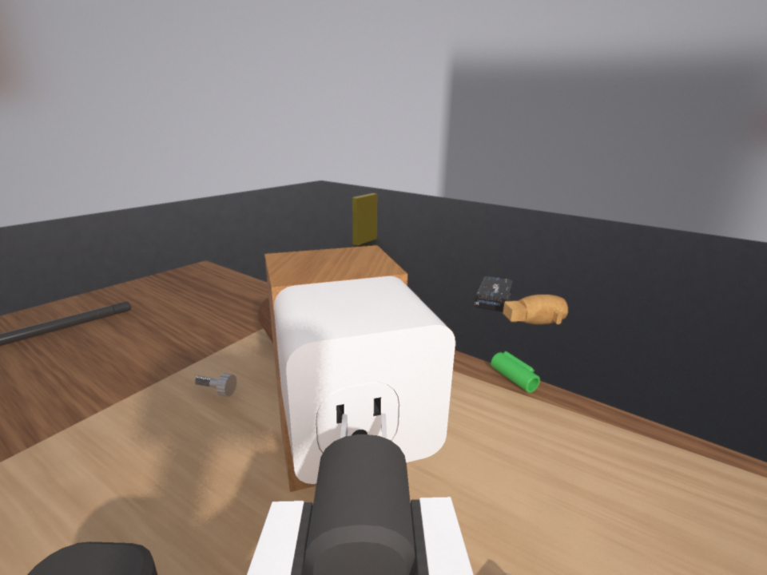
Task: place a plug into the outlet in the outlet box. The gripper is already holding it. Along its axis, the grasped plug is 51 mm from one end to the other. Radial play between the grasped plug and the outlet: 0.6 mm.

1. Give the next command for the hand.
Tilt the plug's tail end 16 degrees right and 6 degrees farther from the camera, pivoting on its tip. Shift the plug 1 mm left and 3 mm closer to the camera. Then push it straight in.
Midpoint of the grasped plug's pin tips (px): [365, 433]
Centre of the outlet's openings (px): [359, 422]
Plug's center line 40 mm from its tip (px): [362, 544]
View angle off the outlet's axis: 42 degrees
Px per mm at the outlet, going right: 3.0
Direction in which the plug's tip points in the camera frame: [-0.02, -0.37, 0.93]
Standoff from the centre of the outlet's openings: 2 mm
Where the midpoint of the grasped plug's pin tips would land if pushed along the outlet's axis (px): [363, 428]
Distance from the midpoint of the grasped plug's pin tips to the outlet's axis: 3 mm
